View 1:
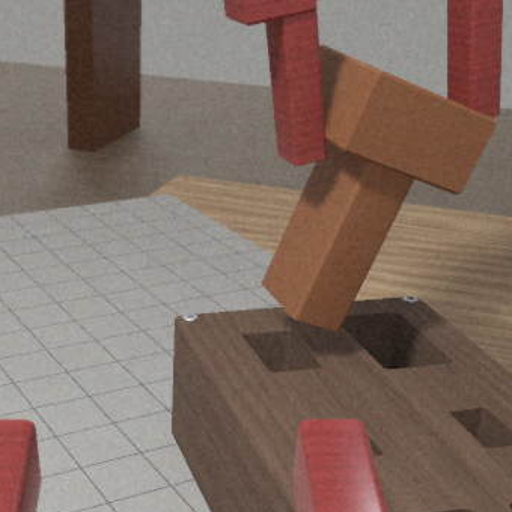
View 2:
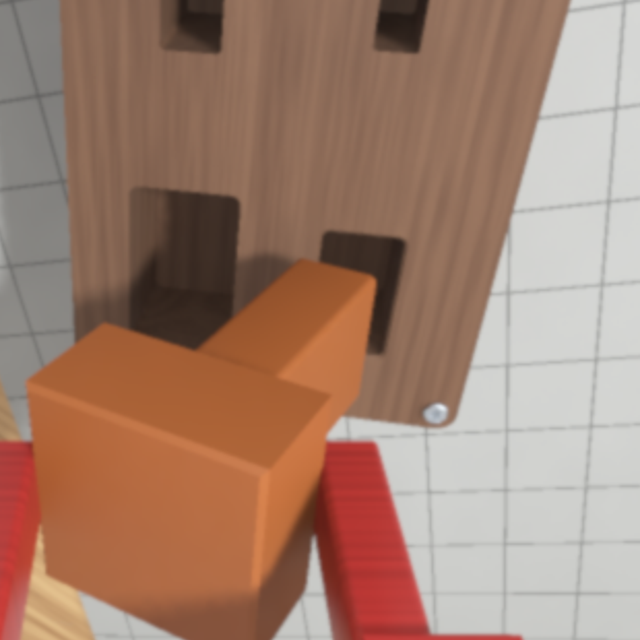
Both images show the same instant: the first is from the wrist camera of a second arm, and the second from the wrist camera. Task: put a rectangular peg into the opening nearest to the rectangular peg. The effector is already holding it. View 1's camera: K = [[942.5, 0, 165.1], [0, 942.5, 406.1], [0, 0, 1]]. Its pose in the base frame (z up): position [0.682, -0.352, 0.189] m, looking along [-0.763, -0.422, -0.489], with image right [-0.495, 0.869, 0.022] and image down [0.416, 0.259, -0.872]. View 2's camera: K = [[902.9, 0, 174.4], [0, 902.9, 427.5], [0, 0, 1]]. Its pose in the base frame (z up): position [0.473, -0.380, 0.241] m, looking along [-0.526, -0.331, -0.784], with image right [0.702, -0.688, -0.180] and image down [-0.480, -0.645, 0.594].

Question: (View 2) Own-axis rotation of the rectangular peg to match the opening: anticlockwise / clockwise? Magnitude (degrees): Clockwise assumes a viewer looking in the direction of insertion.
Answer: Clockwise, 2°
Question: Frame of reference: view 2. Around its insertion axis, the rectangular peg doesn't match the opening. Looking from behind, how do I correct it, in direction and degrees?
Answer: Clockwise by 2°
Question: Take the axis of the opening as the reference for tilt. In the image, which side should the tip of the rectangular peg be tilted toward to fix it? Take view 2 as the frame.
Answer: Left
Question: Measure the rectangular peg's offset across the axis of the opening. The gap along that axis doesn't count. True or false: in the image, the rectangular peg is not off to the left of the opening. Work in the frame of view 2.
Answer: False
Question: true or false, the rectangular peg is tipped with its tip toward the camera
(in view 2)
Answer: false
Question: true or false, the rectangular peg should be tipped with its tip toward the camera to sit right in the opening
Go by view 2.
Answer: true
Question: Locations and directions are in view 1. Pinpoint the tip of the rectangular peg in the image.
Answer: (298, 306)
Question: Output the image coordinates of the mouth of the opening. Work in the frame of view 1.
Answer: (281, 349)
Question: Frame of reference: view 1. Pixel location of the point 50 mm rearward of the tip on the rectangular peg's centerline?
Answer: (364, 167)
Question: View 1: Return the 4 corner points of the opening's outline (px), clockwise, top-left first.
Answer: (242, 332), (290, 328), (324, 366), (271, 372)
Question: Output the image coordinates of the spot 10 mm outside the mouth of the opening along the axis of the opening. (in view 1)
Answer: (284, 322)
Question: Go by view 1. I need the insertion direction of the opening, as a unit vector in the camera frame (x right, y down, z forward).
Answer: [-0.02, 0.87, 0.49]
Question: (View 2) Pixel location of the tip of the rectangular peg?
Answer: (328, 330)
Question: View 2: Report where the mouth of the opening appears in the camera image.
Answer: (353, 297)
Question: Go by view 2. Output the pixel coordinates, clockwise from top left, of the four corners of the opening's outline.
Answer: (322, 231), (406, 240), (382, 357), (306, 348)
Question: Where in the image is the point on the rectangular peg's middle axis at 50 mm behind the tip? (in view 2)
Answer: (221, 444)
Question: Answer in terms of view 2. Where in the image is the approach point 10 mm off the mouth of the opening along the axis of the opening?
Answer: (352, 318)
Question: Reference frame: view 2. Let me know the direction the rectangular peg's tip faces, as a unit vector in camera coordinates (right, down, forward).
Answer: [0.52, -0.50, 0.69]
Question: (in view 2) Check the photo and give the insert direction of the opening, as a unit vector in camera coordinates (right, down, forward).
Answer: [0.18, -0.59, 0.78]
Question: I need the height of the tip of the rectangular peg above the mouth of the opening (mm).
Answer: 15.1 mm
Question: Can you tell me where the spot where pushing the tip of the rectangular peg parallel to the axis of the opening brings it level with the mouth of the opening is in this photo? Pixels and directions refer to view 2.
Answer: (331, 297)
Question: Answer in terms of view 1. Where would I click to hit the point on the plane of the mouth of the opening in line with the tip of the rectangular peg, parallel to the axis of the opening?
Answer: (295, 346)
